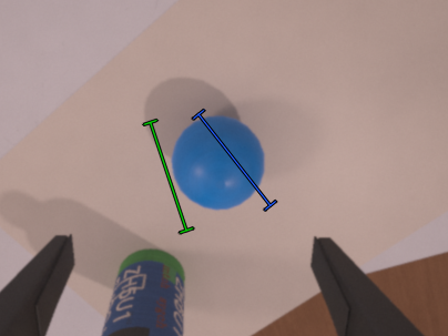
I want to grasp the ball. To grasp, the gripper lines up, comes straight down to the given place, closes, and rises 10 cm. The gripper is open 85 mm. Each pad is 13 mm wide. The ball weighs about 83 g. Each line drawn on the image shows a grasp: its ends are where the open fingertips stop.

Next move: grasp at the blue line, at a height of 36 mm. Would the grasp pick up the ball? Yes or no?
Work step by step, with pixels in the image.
Open fingertips: [198, 114] and [270, 205]
Way in: clear.
The fingers overlap it by 27 mm from their tips.
Width at the pads: 61 mm
Once gripped, the pads press on it about 15° from head-on.
Weight: about 83 g
Center of mass: [217, 161], 11 mm horizontally from the middle of where it's gripped
The pads can hold that.
Answer: Yes
